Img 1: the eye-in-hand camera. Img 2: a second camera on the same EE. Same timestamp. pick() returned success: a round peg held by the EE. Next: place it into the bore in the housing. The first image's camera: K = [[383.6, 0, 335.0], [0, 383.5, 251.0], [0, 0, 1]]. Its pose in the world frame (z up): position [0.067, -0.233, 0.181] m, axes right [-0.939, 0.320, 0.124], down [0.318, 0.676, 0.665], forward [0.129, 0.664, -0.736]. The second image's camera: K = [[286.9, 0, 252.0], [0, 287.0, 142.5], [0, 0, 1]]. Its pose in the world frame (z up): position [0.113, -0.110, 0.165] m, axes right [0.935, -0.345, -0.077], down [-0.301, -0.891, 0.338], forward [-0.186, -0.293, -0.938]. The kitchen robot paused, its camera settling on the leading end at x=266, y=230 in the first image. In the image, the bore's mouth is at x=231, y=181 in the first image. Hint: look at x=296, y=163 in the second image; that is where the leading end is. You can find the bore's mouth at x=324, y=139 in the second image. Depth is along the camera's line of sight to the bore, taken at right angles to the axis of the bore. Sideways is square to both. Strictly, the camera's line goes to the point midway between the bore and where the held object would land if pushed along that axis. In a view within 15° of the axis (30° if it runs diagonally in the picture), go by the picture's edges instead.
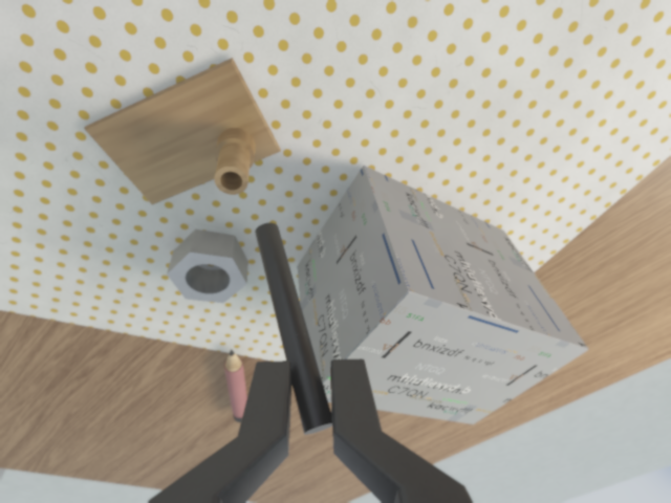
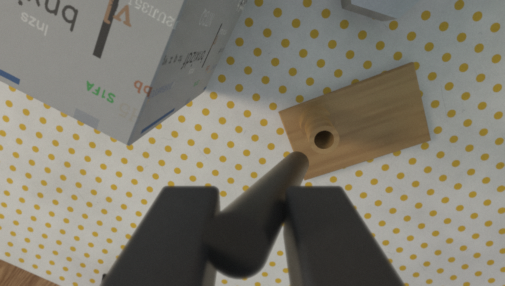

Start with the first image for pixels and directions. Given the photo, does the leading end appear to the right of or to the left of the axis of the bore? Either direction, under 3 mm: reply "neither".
right

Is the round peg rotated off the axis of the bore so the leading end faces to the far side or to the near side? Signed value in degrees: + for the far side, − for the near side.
-13

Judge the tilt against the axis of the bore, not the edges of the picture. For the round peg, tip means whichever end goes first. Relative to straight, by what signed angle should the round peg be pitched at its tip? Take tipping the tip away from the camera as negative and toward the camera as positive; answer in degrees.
-13°
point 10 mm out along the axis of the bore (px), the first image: x=229, y=194
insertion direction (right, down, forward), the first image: [-0.12, -0.67, 0.74]
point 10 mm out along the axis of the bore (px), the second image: x=327, y=147
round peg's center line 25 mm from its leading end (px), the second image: x=286, y=176
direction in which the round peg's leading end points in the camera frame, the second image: [0.26, -0.08, 0.96]
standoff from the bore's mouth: 32.4 mm
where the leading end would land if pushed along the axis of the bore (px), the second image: x=292, y=135
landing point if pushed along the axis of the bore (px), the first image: x=267, y=183

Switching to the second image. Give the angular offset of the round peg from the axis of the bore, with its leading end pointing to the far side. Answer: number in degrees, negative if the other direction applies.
18

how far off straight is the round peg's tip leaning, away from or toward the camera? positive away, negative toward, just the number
+18°

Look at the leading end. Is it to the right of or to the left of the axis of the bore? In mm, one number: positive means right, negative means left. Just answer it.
-13.3

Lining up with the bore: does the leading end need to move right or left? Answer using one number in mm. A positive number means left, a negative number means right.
-13.3
